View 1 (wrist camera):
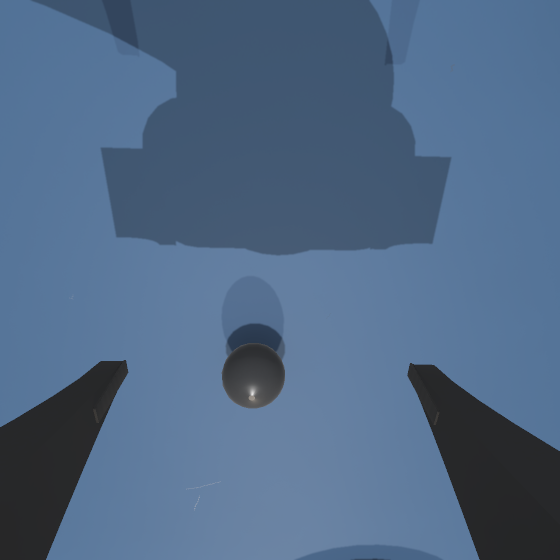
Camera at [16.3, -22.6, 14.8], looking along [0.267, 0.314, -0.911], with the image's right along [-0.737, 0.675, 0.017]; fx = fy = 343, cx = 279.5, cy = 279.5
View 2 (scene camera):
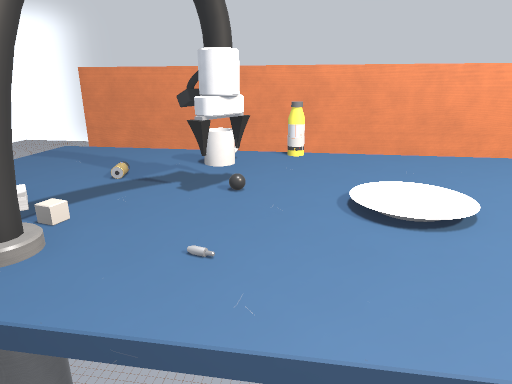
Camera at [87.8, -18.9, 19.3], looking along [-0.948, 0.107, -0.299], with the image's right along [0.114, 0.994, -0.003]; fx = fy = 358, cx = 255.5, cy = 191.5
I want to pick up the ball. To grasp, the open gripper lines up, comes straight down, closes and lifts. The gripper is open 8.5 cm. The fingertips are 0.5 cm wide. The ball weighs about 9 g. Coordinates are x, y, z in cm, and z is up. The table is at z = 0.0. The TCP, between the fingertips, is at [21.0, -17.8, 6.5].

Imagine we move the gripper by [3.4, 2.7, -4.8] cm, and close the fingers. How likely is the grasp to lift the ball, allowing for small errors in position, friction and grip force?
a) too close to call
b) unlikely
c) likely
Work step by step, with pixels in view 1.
Open fingertips: [167, 374] and [344, 376]
Their height above the table: 1.7 cm
Way in: clear.
The fingers overlap it by 1.4 cm from their tips.
Width at the pads: 2.9 cm
Once gripped, the pads press on it about 10° from head-on.
Weight: about 9 g
Center of mass: [253, 374], 0.1 cm horizontally from the middle of where it's gripped
The pads can hold that.
Answer: c
